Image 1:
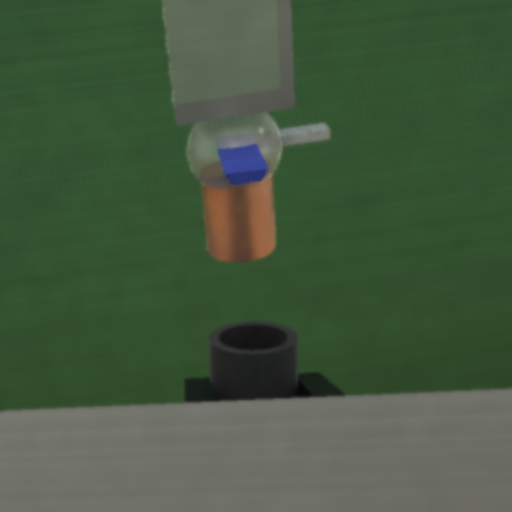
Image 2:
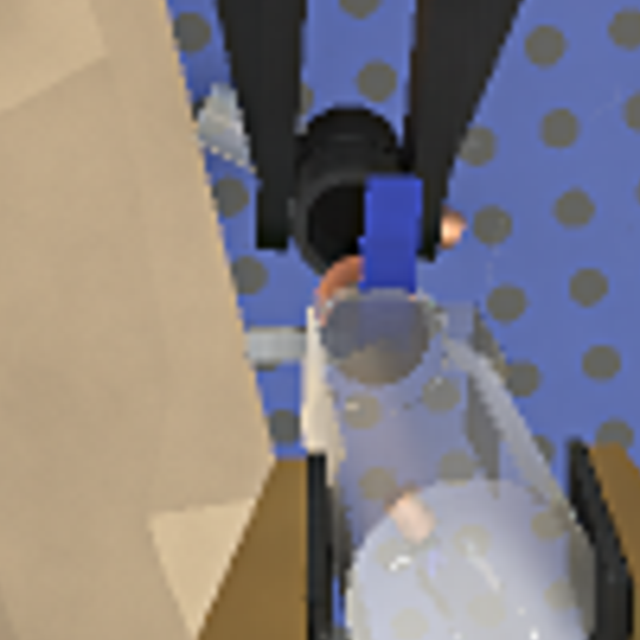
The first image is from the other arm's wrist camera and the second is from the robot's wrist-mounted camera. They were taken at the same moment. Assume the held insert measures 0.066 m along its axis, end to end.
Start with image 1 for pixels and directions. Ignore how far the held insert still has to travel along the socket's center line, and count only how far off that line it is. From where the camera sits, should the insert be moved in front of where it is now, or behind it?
in front

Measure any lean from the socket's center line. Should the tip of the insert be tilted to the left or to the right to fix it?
The tip should be tilted to the left.

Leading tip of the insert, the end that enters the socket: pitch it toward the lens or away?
Toward the lens

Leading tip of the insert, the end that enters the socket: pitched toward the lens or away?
Away

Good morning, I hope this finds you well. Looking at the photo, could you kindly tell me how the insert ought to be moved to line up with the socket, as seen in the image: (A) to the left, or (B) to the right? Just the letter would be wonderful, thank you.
B
